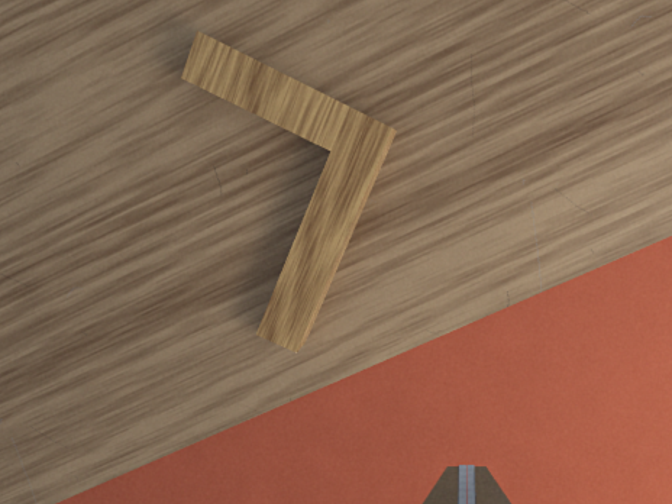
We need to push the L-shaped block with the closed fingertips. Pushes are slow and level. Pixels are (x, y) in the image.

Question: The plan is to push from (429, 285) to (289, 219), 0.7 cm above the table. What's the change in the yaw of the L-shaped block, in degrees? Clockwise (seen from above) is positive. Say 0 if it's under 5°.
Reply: 21
